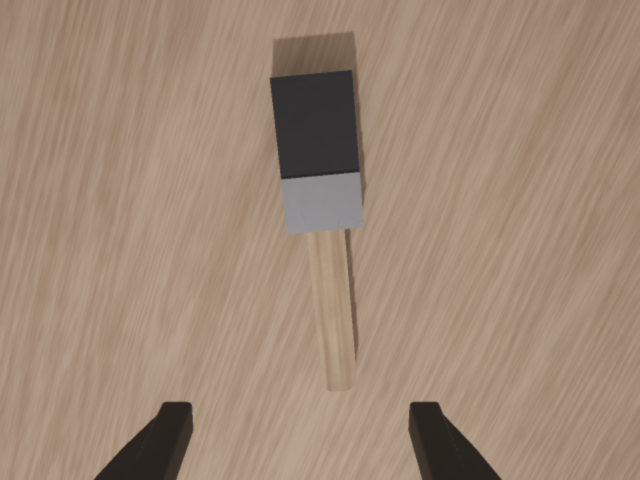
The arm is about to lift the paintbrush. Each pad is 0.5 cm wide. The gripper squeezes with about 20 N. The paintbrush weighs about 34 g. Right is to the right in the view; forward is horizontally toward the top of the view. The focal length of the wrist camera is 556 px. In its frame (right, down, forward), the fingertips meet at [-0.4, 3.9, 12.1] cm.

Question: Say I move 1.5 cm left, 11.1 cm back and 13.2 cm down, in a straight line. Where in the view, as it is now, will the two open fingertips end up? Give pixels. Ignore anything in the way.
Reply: [230, 460] and [324, 460]

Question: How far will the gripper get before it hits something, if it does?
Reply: All the way
